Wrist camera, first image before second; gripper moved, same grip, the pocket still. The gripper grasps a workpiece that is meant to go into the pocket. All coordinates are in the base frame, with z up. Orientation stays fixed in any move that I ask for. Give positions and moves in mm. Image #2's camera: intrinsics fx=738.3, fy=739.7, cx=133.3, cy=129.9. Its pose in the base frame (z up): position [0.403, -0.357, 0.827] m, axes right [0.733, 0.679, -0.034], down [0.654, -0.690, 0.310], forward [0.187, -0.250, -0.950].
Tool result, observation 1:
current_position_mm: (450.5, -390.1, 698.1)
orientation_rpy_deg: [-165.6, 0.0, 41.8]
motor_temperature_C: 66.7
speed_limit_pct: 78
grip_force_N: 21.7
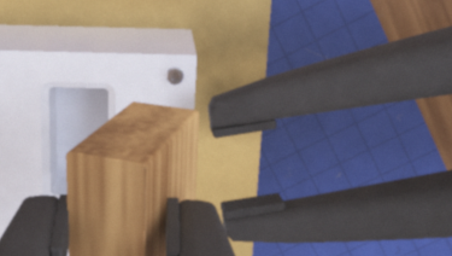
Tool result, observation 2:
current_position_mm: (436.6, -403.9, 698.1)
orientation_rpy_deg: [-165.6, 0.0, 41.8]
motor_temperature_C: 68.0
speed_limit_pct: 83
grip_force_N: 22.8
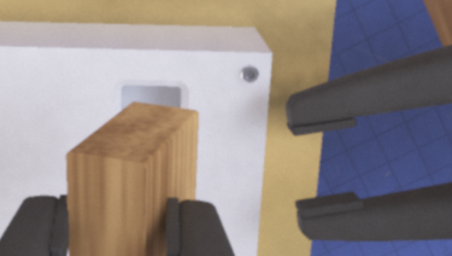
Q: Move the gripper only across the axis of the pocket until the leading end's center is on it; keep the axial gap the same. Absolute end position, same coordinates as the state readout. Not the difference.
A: (439.3, -411.7, 698.1)
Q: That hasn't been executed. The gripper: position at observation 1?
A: (450.5, -390.1, 698.1)
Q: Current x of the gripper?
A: 436.6 mm
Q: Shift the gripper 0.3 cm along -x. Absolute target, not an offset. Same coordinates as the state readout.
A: (433.6, -403.9, 698.1)
